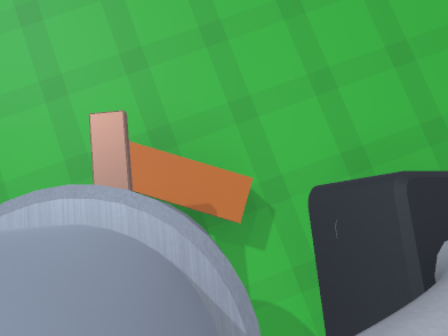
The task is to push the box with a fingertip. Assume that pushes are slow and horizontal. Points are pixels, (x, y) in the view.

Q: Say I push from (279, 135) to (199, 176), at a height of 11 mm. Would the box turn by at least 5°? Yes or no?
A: Yes
